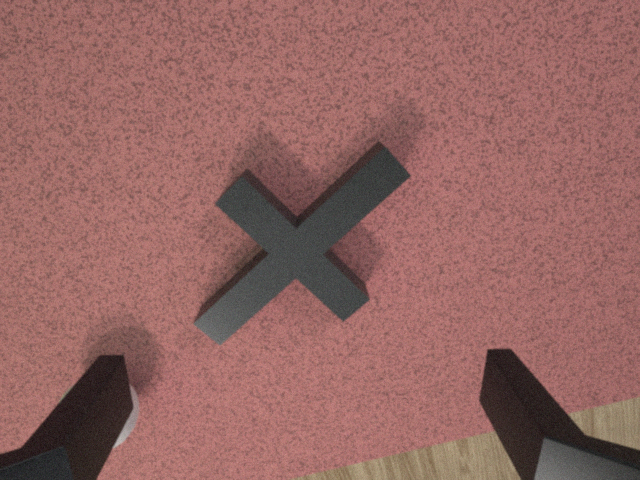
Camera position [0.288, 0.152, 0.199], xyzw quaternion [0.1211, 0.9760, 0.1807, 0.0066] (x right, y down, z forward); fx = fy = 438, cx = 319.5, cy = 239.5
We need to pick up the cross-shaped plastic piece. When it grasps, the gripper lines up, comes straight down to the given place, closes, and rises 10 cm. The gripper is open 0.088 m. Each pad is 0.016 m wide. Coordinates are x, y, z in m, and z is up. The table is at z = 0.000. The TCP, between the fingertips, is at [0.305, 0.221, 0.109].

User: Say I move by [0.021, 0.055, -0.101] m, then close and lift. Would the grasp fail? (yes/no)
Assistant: yes

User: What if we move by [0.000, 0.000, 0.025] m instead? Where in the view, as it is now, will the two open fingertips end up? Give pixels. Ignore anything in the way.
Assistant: [80, 467] and [529, 456]

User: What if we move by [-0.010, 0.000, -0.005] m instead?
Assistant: [173, 361] and [514, 356]

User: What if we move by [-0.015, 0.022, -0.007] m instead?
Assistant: [221, 415] and [534, 409]

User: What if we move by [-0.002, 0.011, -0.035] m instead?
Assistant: [188, 338] and [452, 334]

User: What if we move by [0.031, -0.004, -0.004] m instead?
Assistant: [14, 387] and [357, 381]

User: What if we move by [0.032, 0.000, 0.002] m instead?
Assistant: [3, 415] and [360, 408]

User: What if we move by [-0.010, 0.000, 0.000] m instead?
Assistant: [167, 373] and [522, 367]
